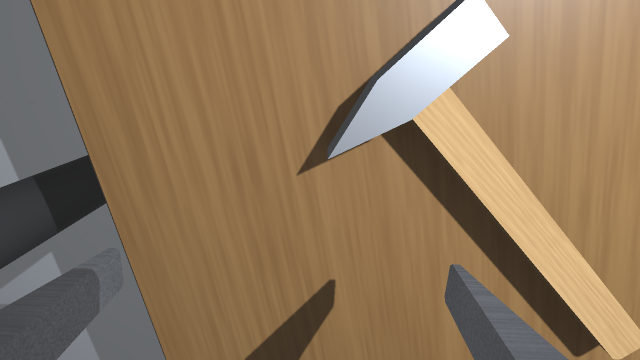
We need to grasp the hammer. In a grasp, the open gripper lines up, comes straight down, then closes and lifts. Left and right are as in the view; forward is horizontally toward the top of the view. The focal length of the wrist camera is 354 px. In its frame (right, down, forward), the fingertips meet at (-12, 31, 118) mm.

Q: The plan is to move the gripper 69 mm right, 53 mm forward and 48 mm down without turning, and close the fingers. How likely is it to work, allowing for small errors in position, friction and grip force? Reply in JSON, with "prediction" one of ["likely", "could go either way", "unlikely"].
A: {"prediction": "likely"}

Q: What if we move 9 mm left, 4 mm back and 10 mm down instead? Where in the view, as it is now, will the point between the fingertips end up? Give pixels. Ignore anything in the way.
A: (263, 267)
